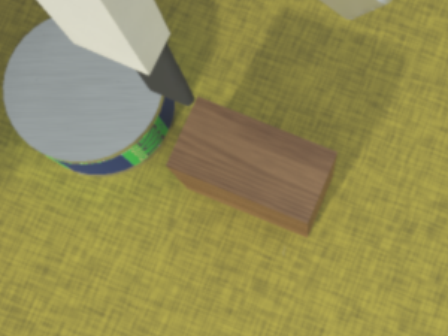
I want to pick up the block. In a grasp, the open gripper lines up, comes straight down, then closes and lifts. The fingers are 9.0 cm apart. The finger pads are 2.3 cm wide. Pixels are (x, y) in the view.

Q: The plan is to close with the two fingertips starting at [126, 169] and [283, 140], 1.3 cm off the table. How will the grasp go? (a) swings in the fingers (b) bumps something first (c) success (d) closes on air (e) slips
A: b
